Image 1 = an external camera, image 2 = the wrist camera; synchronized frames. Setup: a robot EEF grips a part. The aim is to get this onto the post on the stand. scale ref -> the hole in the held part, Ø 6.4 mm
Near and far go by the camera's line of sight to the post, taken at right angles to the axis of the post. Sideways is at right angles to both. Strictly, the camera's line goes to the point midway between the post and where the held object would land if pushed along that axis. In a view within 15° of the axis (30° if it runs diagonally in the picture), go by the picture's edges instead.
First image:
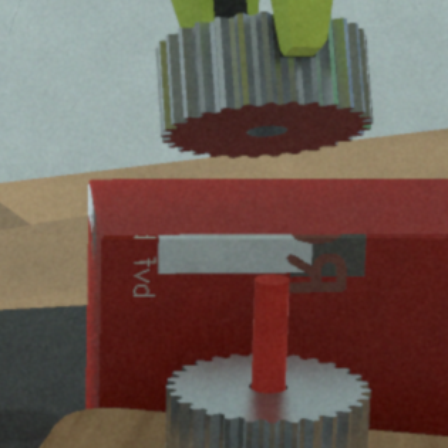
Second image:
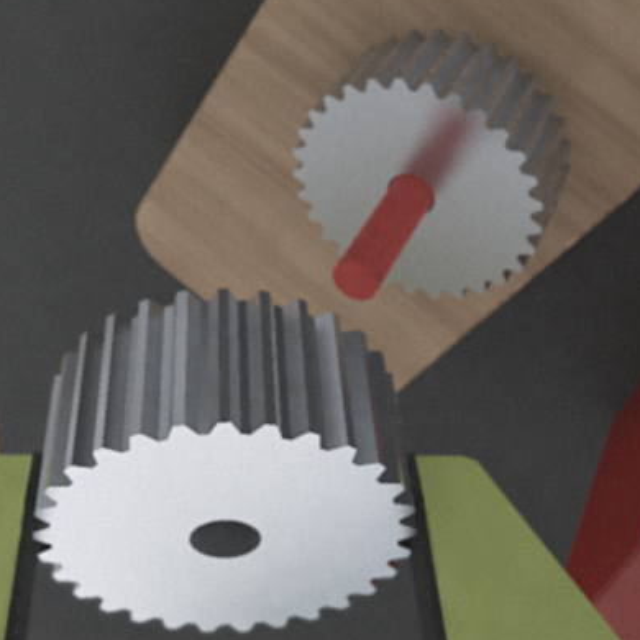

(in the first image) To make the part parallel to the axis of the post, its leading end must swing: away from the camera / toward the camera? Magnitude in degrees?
Away, 28.6 deg
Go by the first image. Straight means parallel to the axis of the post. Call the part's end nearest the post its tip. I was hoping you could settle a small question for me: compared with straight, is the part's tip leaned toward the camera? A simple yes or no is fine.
Yes
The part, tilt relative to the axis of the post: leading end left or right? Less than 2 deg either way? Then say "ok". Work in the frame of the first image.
Right
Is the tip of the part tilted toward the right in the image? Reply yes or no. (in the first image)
yes
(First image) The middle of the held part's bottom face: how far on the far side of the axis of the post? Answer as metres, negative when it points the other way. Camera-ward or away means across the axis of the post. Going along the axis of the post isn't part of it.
-0.004
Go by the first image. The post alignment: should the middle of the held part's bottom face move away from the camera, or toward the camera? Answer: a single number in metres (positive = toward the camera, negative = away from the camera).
-0.004
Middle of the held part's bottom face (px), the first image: (267, 131)
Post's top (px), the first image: (272, 279)
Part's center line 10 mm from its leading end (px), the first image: (262, 70)
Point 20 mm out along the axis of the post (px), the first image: (276, 159)
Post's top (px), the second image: (354, 281)
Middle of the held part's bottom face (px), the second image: (223, 406)
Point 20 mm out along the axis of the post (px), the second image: (277, 398)
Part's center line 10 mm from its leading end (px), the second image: (224, 496)
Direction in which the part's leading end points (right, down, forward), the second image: [-0.01, -0.65, 0.76]
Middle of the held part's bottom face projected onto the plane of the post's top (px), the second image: (330, 254)
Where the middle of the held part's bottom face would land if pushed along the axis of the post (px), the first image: (261, 286)
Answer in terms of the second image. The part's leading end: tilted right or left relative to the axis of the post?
Left
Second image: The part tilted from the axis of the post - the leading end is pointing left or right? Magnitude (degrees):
Left, 28.1 deg
